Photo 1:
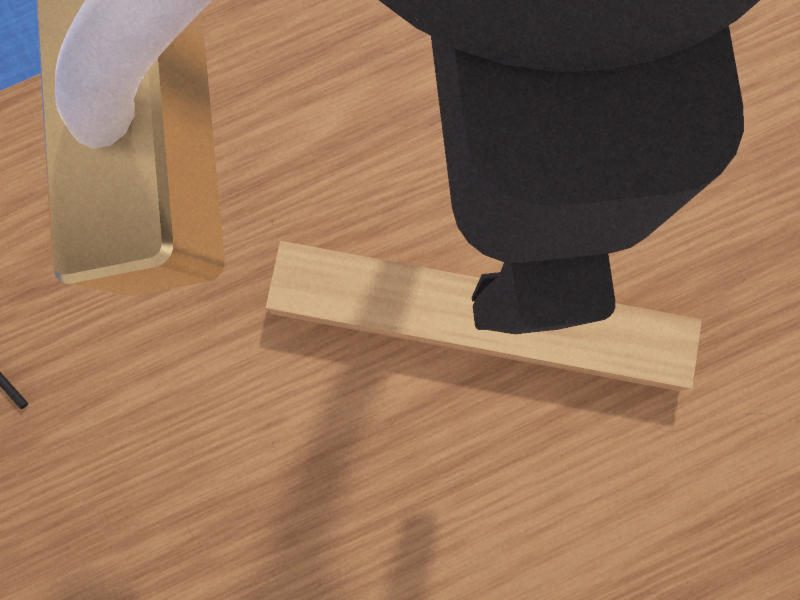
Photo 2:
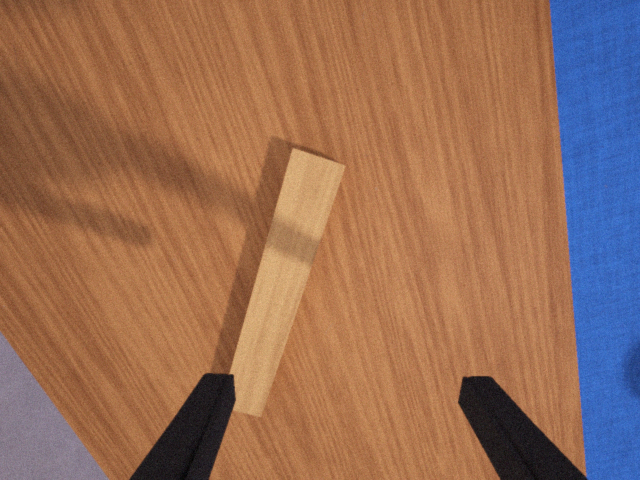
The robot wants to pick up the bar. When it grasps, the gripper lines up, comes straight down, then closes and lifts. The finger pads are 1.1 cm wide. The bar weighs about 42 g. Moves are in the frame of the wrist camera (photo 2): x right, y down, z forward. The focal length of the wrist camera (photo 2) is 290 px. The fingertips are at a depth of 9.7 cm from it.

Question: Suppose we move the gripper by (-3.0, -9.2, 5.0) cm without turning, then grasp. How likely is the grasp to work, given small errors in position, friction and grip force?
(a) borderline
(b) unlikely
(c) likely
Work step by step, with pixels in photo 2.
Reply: Open fingertips: (204, 154) and (352, 156)
Their height above the table: 0.7 cm
Way in: clear.
The fingers overlap it by 0.9 cm from their tips.
Width at the pads: 2.7 cm
Once gripped, the pads press on it about 5° from head-on.
Weight: about 42 g
Center of mass: (276, 295), 8.0 cm horizontally from the middle of where it's gripped
The pads can hold that.
Answer: c
